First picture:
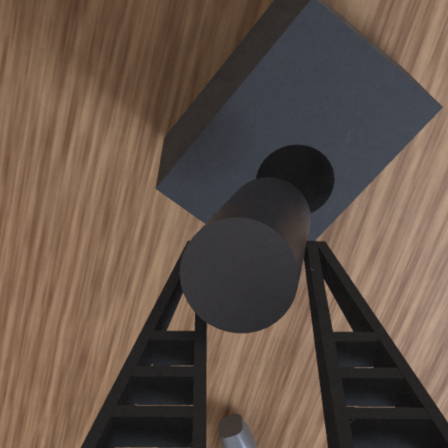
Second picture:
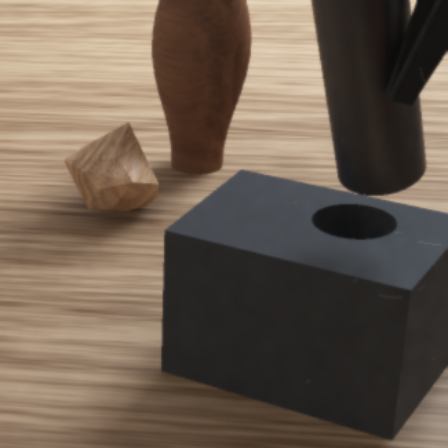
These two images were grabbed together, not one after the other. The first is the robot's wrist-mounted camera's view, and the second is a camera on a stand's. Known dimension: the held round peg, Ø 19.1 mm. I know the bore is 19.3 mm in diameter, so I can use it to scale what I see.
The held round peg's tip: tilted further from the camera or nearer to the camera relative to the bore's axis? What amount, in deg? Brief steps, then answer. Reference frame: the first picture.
Tip at (268, 218)
50 mm back along its center line: (239, 274)
If it were straight, that would be at (291, 349)
The difference has a component of 75.9 px nearer to the camera
At about 5.23 px/mm, that's 75.9 / 5.23 = 14.5 mm
Its back end leans asin(14.5 / 50) = 17° that way, so its tip points further from the camera
Final answer: further, 17 deg

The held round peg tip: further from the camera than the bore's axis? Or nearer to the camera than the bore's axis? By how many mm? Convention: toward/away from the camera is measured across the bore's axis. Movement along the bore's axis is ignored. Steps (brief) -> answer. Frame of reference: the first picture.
The first picture: tip at (268, 218), bore at (295, 181)
The second picture: tip at (381, 168), bore at (354, 221)
Let g be the gap along the axis, d the offset away from the first picture's camera, and s the offset to the right in the first picture
s ≈ -8.1 mm
In the first picture it looks 6.4 mm out along the axis: 0.4 g + 0.92 d + 0.05 s = 6.4
In the second picture it looks 11.9 mm out along the axis: 0.91 g + 0.23 d + 0.35 s = 11.9
Solving: g = 16.1 mm, d = 0.4 mm
Final answer: further, 0.4 mm

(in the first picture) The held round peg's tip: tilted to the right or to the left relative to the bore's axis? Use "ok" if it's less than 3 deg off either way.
right

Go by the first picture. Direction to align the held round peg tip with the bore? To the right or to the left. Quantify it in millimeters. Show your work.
Tip at (268, 218), bore at (295, 181)
Gap along the axis ≈ 16.2 mm
Pushed straight in, it lands at (263, 190)
Its miss has a component of 32.9 px to the left
Scale that way ≈ 4.09 px/mm
Offset = 32.9 / 4.09 = 8.0 mm
Final answer: right, 8.0 mm

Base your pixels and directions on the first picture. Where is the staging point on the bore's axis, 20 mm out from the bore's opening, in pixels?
(305, 216)

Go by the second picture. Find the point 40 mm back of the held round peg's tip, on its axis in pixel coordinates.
(361, 11)

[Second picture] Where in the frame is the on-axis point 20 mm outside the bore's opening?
(362, 140)

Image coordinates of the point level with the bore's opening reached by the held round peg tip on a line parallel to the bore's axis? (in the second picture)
(374, 235)

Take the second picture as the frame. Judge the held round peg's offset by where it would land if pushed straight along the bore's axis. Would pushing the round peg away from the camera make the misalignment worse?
No
